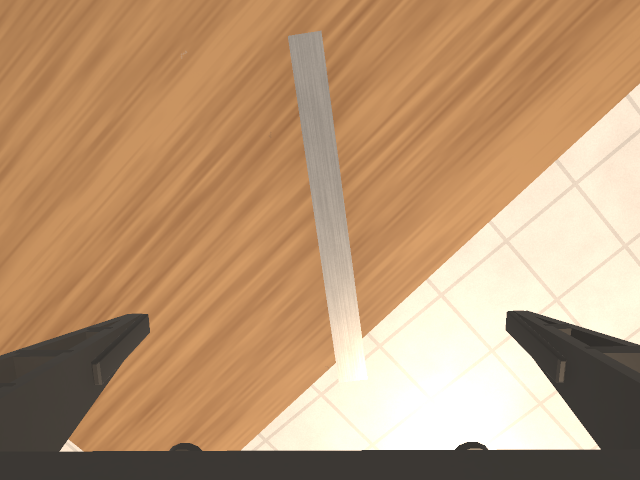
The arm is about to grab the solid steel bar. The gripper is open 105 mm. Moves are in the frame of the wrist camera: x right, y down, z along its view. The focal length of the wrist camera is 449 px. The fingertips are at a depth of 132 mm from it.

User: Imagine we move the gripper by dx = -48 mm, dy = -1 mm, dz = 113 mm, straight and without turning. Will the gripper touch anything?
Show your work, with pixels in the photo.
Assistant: Path of the gripper's tip: [326, 321] to [236, 282]
Height above the table: 121 mm to 11 mm
After 115 mm, a finger hits the solid steel bar at [340, 278].
Answer: Yes.
